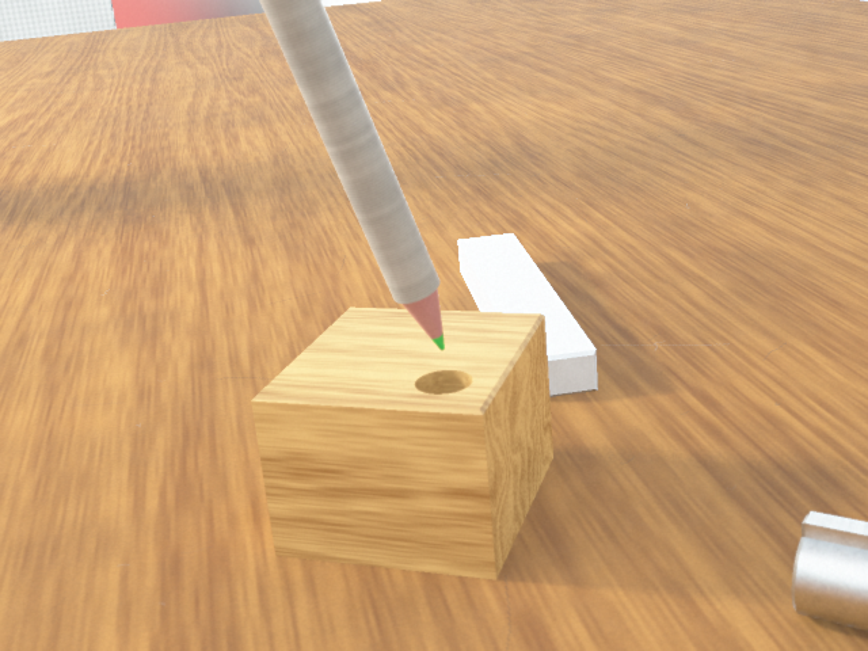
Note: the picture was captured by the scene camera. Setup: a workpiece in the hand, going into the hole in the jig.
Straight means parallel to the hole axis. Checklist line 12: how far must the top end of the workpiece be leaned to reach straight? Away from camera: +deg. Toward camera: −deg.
8°

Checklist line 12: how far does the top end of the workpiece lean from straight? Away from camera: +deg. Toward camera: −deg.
-8°

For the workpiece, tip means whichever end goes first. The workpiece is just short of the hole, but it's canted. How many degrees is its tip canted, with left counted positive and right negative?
-16°
